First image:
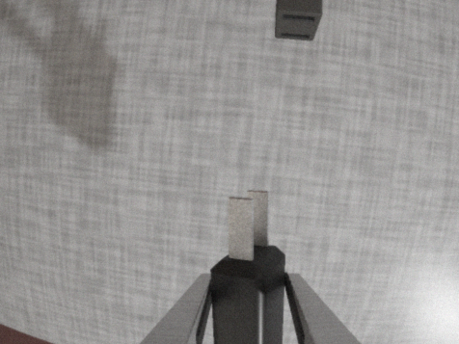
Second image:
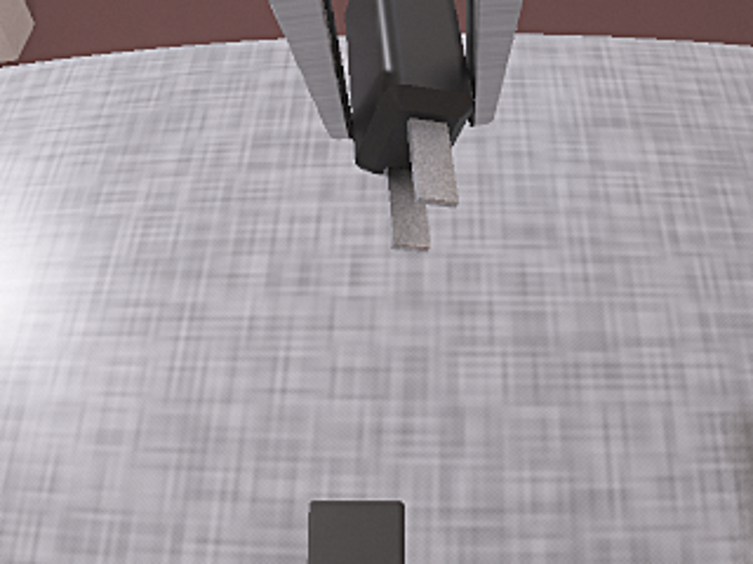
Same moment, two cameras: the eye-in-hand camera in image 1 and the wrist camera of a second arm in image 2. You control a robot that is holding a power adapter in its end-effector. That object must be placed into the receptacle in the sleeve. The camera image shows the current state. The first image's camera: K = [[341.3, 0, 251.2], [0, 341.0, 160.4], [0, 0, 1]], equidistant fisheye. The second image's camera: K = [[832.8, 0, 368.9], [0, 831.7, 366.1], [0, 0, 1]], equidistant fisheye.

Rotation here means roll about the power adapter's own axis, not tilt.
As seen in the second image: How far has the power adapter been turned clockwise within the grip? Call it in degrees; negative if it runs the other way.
21
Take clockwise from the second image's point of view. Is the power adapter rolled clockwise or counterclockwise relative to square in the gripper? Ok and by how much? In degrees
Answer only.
Clockwise, 21 deg
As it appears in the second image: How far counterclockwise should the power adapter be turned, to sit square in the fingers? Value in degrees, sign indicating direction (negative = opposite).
21
